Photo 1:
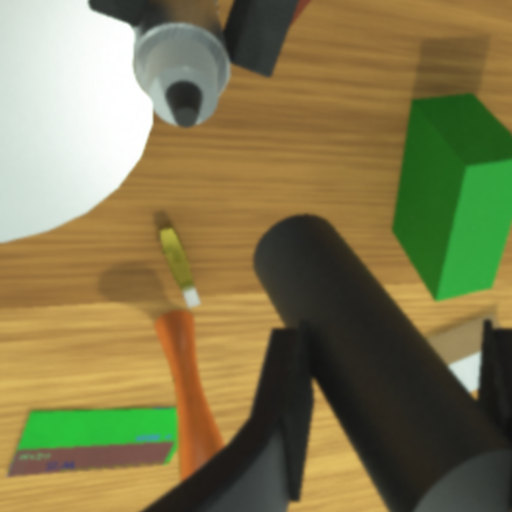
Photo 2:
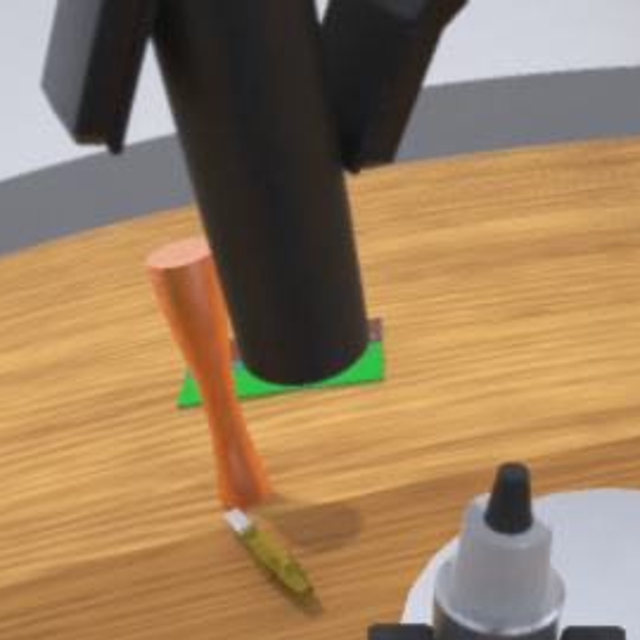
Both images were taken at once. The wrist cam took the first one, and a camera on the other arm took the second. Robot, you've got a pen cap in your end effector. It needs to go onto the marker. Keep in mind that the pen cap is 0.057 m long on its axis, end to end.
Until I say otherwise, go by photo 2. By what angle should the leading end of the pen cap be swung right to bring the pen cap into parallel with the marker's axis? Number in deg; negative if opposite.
-6
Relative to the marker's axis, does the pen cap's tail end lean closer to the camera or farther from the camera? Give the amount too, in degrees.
Closer, 11 degrees
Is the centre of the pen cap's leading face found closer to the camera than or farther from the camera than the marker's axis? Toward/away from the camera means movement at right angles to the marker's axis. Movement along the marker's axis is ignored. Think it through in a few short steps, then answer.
Photo 2: leading end at [304, 343], marker at [513, 471]
Photo 1: leading end at [296, 253], marker at [185, 117]
Let g be the gap along the axis, d the offset away from photo 2's camera, and s the offset to the right in photo 2
s ≈ -25.8 mm
In photo 2 it looks 13.3 mm out along the axis: 0.81 g + 0.58 d + 0.08 s = 13.3
In photo 1 it looks 25.1 mm out along the axis: 0.47 g + 0.8 d - 0.37 s = 25.1
Solving: g = 8.7 mm, d = 14.3 mm
=> Farther
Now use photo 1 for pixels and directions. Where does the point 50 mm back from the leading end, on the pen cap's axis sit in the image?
[436, 457]
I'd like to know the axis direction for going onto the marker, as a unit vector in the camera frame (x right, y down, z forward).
[-0.29, -0.59, 0.76]
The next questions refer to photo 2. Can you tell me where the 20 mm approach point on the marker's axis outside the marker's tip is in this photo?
[529, 322]
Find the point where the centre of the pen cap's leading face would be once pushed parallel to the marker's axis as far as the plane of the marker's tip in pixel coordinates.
[307, 401]
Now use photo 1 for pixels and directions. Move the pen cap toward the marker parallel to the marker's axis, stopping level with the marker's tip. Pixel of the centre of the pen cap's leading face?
[289, 224]
